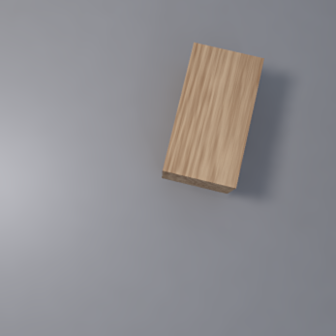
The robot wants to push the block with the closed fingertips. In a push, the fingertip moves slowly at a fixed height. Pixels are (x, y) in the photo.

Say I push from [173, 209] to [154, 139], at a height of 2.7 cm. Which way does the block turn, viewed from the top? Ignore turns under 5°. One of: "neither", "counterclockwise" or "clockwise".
clockwise
